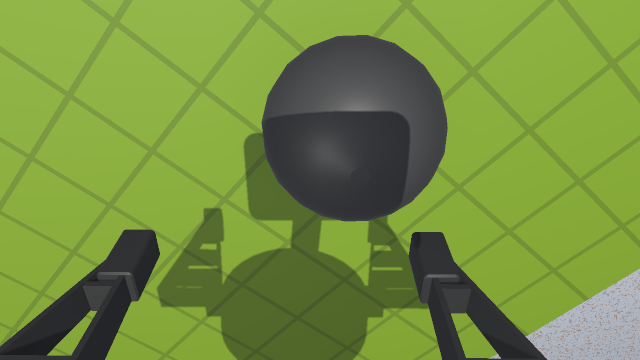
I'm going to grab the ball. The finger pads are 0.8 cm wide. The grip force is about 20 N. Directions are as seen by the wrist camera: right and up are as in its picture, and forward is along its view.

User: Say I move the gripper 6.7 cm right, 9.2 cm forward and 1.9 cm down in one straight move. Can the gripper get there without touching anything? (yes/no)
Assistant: yes
